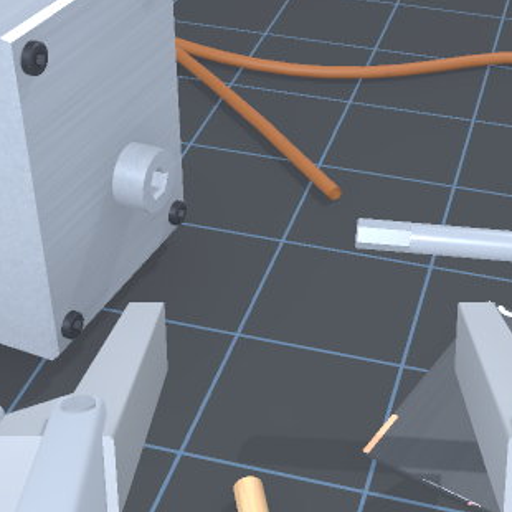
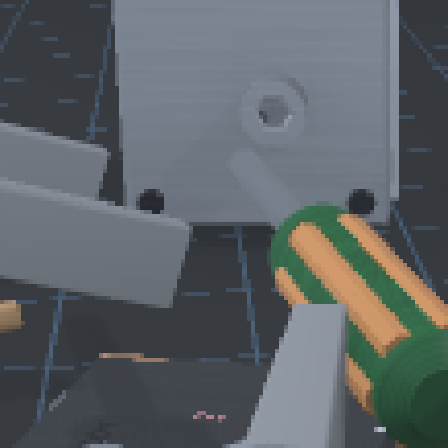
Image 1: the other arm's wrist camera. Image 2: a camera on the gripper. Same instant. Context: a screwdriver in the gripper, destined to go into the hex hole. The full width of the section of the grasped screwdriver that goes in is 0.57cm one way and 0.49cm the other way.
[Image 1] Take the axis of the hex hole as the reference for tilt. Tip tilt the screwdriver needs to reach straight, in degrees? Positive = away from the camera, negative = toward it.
+15°
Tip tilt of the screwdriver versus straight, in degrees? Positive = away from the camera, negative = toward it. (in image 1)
-15°
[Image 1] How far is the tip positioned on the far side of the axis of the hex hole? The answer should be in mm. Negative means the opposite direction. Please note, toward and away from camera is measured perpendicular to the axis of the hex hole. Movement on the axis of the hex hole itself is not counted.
-2.0
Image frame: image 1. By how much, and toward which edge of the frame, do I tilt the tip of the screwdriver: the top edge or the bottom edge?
10° toward the top edge
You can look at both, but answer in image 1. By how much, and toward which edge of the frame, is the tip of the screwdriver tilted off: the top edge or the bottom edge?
10° toward the bottom edge
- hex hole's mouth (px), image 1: [159, 181]
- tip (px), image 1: [356, 233]
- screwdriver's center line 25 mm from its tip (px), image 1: [490, 244]
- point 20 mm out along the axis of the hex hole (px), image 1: [249, 205]
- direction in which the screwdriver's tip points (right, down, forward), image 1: [-1.00, -0.09, 0.03]
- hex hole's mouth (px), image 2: [273, 114]
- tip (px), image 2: [243, 162]
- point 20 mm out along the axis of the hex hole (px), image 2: [264, 138]
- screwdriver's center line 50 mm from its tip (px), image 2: [318, 252]
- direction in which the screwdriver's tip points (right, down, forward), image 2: [-0.31, -0.34, 0.89]
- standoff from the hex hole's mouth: 42.8 mm
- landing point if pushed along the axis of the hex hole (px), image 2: [265, 107]
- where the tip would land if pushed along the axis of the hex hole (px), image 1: [155, 180]
